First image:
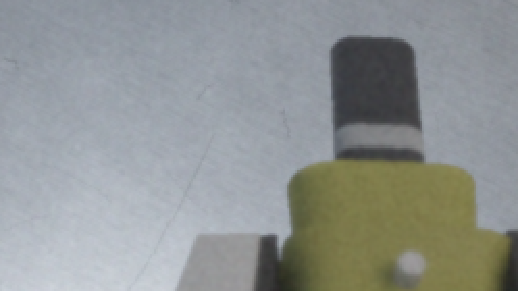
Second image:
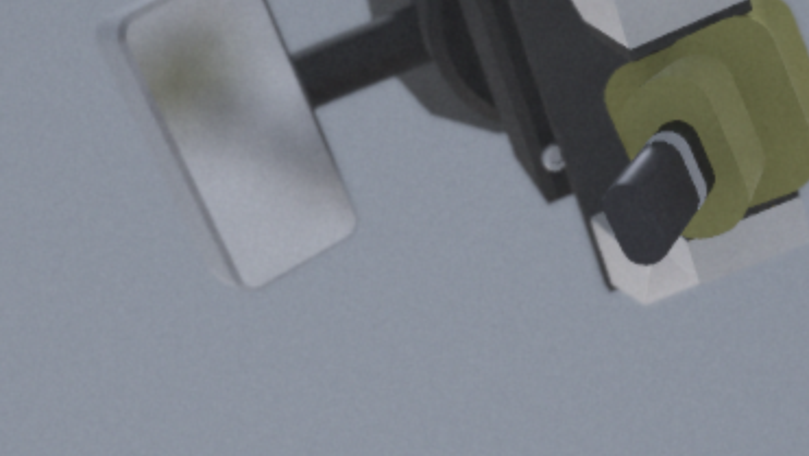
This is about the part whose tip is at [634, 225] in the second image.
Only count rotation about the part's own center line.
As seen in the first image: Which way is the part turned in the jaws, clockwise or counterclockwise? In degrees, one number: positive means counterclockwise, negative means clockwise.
-8
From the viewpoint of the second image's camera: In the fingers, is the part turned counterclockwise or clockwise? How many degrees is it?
8° counterclockwise
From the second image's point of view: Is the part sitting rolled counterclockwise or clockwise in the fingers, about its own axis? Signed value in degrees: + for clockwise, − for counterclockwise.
-8
